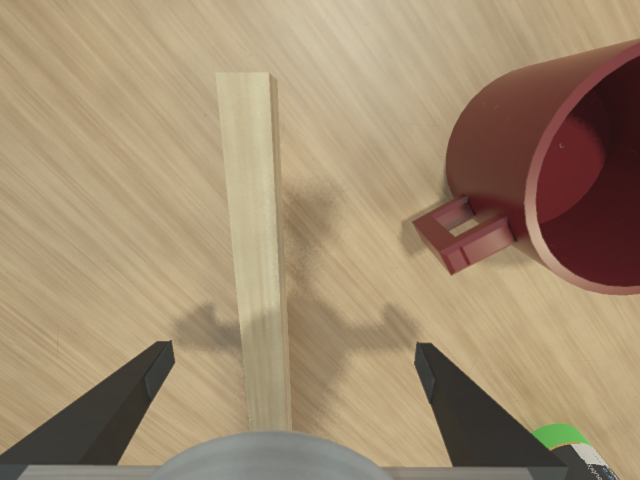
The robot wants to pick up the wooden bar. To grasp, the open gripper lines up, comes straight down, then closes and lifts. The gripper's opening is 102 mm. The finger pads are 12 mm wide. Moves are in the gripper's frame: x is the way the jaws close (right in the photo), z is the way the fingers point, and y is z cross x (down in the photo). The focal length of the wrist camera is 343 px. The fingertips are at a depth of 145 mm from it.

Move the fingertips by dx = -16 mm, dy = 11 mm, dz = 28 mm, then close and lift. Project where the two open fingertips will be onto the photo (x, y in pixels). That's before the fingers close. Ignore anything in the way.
(167, 332) and (367, 333)

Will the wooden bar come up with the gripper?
No

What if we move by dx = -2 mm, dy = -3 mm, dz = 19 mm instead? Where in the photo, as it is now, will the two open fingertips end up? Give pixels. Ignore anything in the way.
(183, 321) and (400, 322)

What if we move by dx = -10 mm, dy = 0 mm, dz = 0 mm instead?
(151, 351) and (392, 352)

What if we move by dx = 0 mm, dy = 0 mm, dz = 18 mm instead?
(188, 327) and (405, 328)

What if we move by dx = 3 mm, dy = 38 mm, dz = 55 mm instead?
(222, 345) and (389, 346)

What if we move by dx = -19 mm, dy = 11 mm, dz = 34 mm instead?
(166, 327) and (359, 328)

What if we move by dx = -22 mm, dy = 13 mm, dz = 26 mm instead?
(154, 338) and (355, 340)

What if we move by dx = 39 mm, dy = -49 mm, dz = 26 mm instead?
(269, 224) and (497, 225)
